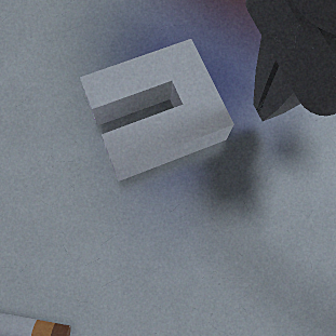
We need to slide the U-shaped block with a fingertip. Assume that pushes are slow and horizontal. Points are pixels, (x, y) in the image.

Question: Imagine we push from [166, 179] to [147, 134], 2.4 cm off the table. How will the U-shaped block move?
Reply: It slides, and turns clockwise by about 5° (seen from above).
